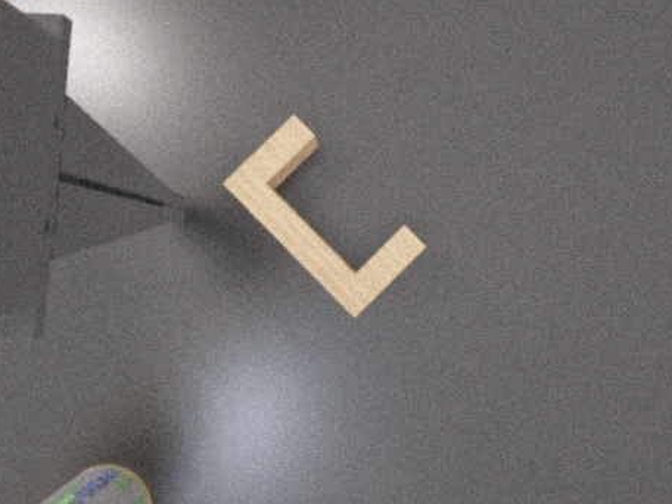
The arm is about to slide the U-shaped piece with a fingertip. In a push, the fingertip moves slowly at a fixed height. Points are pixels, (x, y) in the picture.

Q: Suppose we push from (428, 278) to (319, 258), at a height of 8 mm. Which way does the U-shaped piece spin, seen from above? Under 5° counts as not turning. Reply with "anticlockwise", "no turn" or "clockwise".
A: clockwise
